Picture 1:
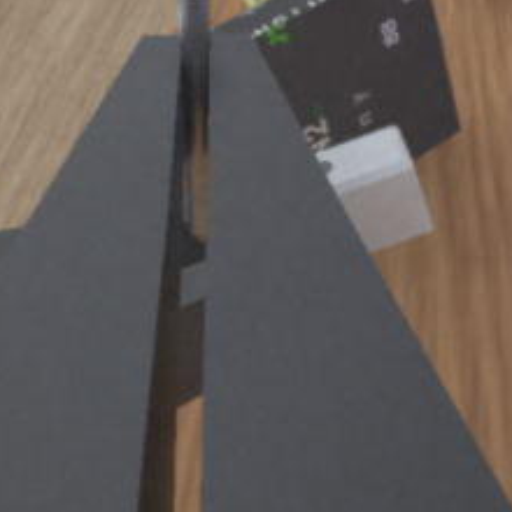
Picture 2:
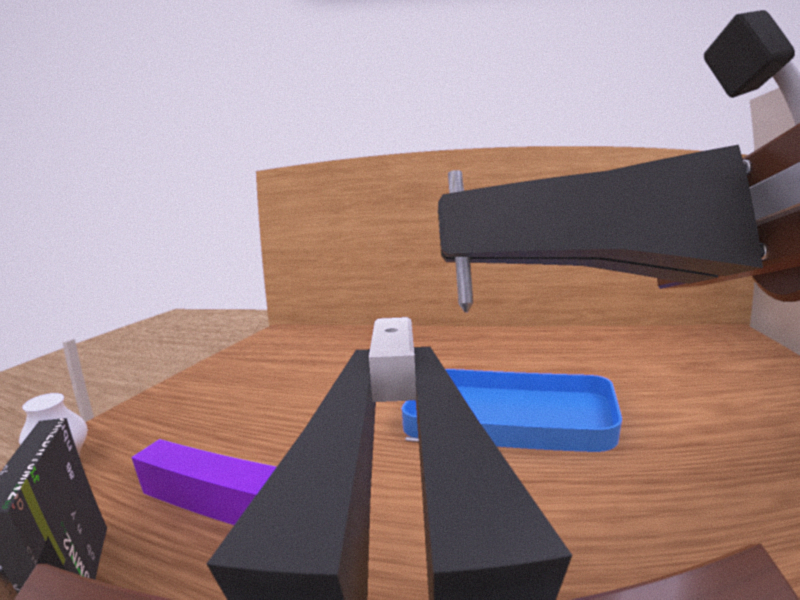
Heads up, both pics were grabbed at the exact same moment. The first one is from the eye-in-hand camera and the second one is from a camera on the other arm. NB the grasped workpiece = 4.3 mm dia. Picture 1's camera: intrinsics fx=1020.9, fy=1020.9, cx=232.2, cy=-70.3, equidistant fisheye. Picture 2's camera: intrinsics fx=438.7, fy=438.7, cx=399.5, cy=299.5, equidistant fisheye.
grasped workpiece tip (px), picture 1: (203, 239)
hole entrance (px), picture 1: (320, 169)
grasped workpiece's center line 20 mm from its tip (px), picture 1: (198, 128)
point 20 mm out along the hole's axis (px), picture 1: (284, 76)
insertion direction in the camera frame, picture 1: [0.34, 0.87, 0.36]
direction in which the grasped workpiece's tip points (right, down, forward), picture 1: [0.02, 0.94, 0.35]
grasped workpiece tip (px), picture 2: (466, 312)
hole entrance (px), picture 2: (391, 330)
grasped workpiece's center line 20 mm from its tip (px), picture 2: (461, 243)
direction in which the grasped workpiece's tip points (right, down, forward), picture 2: [0.06, 1.00, -0.08]
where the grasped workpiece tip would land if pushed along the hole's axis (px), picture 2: (466, 347)
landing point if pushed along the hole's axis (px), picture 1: (226, 287)

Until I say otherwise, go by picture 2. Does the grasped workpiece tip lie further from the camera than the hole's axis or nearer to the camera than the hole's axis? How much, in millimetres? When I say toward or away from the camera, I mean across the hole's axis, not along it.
18 mm nearer

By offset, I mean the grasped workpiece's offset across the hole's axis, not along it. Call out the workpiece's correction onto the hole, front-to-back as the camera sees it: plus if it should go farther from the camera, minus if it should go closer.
+18 mm

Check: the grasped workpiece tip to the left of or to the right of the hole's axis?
right

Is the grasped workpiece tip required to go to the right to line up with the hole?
no

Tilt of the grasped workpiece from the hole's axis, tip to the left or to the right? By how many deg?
2° right

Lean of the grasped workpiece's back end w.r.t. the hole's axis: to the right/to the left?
left

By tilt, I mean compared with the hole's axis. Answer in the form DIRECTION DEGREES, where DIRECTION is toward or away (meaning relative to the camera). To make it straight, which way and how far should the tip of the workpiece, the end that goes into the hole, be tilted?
away 19

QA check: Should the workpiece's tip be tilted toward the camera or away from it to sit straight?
The tip should be tilted 19° away from the camera.
